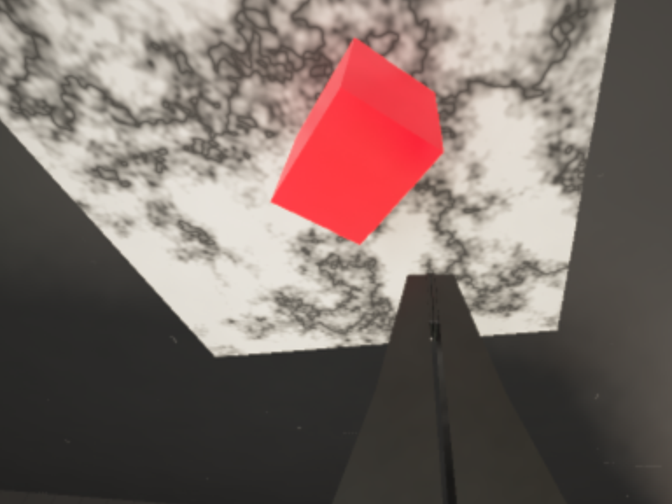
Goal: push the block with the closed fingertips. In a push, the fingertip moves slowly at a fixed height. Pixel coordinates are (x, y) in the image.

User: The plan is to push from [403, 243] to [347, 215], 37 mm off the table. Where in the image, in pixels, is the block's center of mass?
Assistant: [357, 143]

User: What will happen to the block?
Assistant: It slides, and turns clockwise by about 20° (seen from above).
